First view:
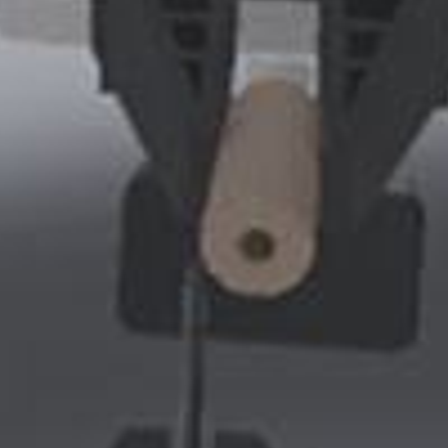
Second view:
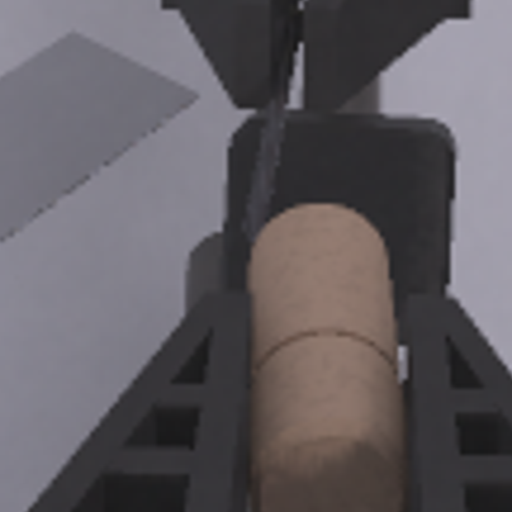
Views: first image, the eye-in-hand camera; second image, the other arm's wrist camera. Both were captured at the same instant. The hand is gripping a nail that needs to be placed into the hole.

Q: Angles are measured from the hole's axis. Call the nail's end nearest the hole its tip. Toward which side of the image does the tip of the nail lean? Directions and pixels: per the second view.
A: Left
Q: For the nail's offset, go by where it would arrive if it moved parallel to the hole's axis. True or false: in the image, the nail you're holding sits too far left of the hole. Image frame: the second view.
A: True
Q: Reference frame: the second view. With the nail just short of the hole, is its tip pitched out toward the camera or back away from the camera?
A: Out toward the camera
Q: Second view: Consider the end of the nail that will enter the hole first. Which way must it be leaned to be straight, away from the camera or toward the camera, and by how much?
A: Away from the camera, 3°
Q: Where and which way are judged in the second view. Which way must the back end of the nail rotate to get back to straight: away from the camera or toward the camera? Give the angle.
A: Toward the camera, 3°
